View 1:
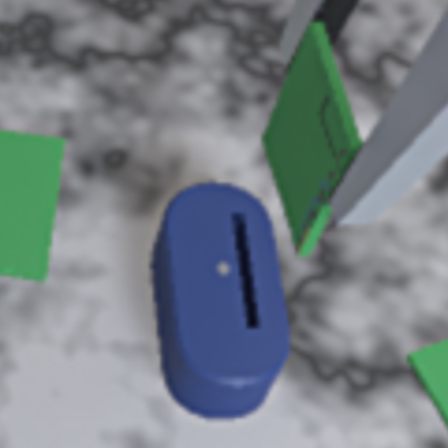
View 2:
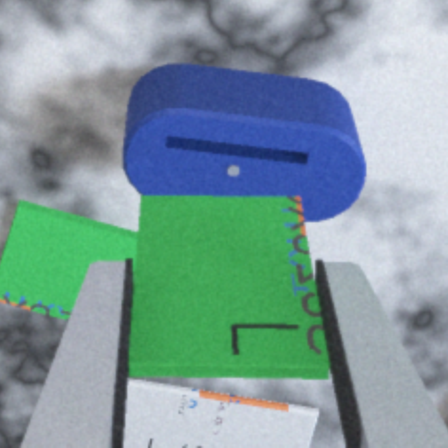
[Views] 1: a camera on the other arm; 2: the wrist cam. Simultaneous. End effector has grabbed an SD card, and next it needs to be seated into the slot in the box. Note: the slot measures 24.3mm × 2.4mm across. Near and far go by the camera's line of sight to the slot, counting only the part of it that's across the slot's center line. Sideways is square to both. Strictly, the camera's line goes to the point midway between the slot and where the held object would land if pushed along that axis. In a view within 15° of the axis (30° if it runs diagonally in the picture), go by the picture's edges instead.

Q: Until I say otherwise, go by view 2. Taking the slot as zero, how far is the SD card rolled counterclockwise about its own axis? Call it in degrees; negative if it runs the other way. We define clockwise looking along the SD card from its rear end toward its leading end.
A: +8
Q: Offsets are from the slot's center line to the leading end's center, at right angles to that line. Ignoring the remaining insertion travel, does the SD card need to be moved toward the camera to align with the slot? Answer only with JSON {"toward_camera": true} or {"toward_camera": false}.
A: {"toward_camera": false}
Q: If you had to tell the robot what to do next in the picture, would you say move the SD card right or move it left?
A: I'd say move it right.
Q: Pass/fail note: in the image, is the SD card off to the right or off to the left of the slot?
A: Off to the left
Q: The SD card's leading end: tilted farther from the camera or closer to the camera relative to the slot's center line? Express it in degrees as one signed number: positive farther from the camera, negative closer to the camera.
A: +1
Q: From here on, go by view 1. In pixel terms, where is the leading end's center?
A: (284, 196)
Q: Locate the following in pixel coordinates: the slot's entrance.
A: (245, 269)
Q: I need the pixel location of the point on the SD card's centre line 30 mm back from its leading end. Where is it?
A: (333, 91)
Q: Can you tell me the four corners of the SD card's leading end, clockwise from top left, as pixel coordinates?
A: (260, 139), (272, 138), (309, 256), (297, 257)
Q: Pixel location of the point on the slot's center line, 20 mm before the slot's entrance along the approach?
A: (270, 209)
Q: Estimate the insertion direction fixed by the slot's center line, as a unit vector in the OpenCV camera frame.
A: [-0.02, 0.45, 0.89]
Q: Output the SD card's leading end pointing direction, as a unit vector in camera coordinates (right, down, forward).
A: [-0.04, 0.45, 0.89]
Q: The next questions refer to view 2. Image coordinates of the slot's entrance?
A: (236, 150)
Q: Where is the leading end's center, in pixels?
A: (220, 201)
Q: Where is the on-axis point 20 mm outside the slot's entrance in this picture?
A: (242, 231)
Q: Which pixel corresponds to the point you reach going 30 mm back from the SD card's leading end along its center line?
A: (227, 359)
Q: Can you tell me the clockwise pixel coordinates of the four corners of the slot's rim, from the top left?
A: (166, 135), (309, 153), (306, 164), (164, 147)
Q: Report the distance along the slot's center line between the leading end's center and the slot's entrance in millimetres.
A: 18.0 mm
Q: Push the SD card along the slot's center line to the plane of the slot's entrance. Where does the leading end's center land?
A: (217, 130)
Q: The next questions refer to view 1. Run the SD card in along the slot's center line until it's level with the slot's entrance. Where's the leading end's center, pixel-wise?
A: (261, 250)
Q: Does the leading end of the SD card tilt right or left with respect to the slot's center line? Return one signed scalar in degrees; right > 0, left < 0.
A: -1
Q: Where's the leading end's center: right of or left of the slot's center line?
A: Right
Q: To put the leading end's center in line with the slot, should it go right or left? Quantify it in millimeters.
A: Left, 1.3 mm
